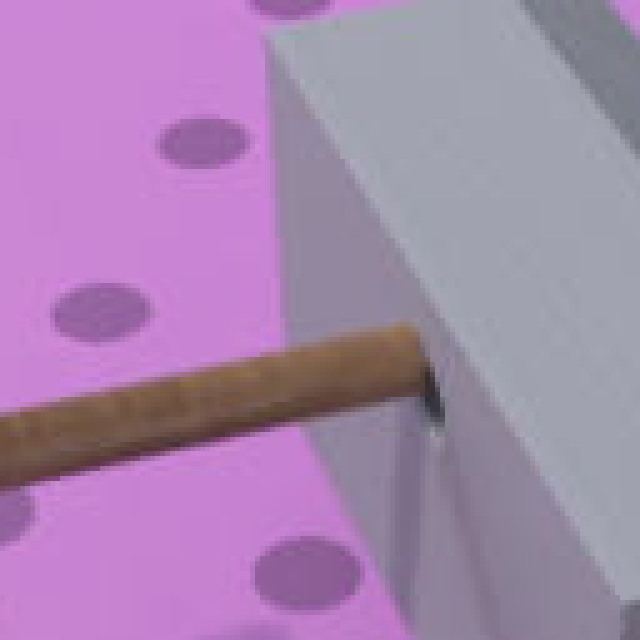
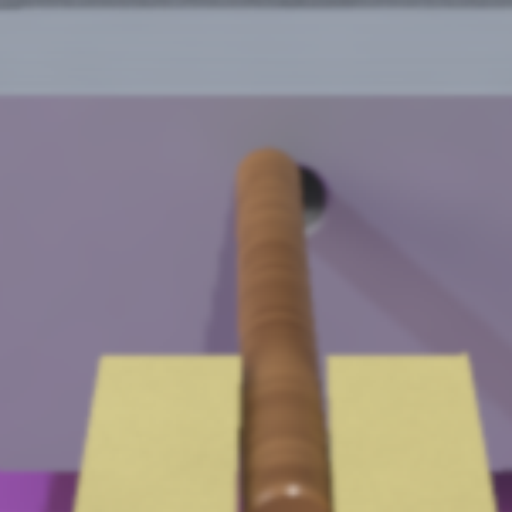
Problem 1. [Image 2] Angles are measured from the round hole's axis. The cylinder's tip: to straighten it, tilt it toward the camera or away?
Toward, by 2°.
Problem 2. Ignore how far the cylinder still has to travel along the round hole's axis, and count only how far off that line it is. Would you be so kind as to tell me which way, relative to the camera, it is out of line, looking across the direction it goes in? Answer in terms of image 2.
Toward the camera
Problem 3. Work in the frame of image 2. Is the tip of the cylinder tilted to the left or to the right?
The tip is tilted to the left.
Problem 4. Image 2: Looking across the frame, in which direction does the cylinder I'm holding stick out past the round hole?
To the left.
